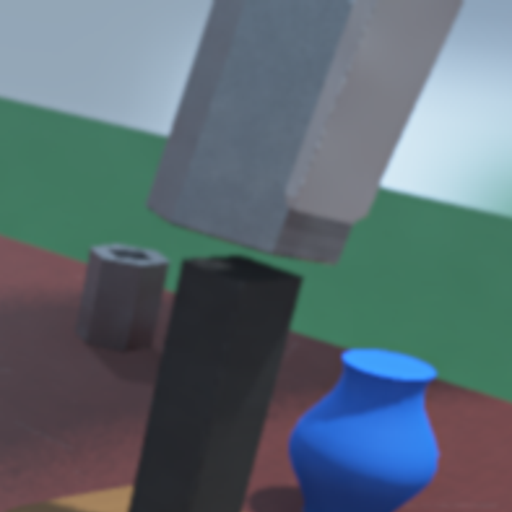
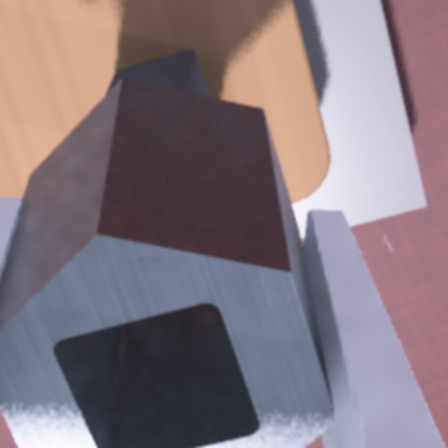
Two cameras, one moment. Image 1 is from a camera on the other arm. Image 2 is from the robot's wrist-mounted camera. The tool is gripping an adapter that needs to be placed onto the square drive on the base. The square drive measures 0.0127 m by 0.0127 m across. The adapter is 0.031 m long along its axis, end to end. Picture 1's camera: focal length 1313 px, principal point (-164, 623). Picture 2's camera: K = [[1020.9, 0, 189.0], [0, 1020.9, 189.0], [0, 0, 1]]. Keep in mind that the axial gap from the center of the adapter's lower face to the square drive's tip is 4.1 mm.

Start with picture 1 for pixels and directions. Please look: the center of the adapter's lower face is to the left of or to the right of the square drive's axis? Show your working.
Leading end at (238, 235), square drive at (242, 268)
Gap along the axis ≈ 4.1 mm
Pushed straight on, it lands at (231, 264)
Its miss has a component of 11.4 px to the left
Scale that way ≈ 7.15 px/mm
Offset = 11.4 / 7.15 = 1.6 mm
Answer: left
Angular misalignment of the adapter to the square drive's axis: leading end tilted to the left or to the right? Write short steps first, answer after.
Leading end at (238, 235)
30 mm back along its center line: (320, 10)
If it were straight, that would be at (292, 5)
The difference has a component of 28.4 px to the right
At about 7.81 px/mm, that's 28.4 / 7.81 = 3.6 mm
Its back end leans asin(3.6 / 30) = 7° that way, so its leading end points to the left
Answer: left
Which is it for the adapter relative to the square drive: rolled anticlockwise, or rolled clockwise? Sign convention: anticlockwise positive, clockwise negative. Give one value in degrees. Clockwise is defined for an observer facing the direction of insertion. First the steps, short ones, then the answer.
Across its leading end, its midline runs from (177, 212) to (304, 260)
Matched to the square drive, that would run from (178, 212) to (303, 260)
So it's rolled about 1° anticlockwise
Answer: 1
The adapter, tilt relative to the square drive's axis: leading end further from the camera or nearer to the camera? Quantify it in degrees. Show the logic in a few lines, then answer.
If it were straight, the adapter would be seen about 79° from end-on
It's seen about 85° from end-on
Its back end leans 85 - 79 = 6° further from the camera, so its leading end points nearer to the camera
Answer: nearer, 6 degrees
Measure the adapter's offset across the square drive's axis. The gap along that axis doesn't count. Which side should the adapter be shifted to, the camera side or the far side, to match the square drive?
The camera side, 1.3 mm.
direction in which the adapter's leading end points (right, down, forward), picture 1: [-0.23, 0.87, 0.43]
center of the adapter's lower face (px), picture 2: (166, 200)
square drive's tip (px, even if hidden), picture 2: (149, 193)
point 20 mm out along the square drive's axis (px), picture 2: (137, 264)
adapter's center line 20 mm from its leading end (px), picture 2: (162, 308)
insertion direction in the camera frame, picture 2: [0.02, -0.31, 0.95]
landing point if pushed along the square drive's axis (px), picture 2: (167, 188)
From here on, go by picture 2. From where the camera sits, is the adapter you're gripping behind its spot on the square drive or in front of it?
In front
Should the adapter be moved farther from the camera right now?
Yes
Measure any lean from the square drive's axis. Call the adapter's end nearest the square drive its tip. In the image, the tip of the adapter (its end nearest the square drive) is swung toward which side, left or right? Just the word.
left
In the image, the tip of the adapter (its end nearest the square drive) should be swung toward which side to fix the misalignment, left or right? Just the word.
right
